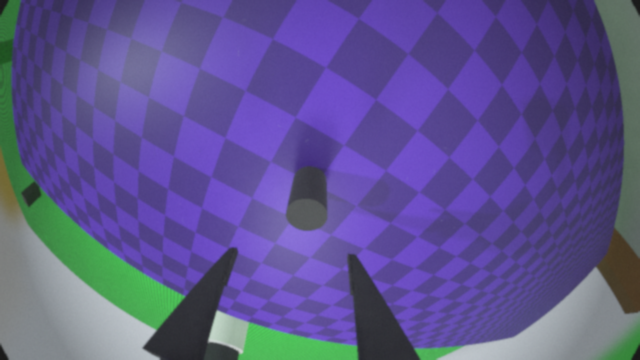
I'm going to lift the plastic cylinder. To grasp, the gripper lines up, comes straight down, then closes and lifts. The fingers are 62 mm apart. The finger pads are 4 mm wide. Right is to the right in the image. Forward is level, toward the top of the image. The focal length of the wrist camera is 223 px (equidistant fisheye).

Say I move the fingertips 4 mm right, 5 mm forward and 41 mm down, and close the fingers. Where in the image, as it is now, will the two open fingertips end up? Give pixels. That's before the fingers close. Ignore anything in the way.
(259, 200) and (349, 204)

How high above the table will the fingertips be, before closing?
22 mm

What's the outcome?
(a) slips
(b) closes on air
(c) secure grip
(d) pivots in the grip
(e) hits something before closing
c
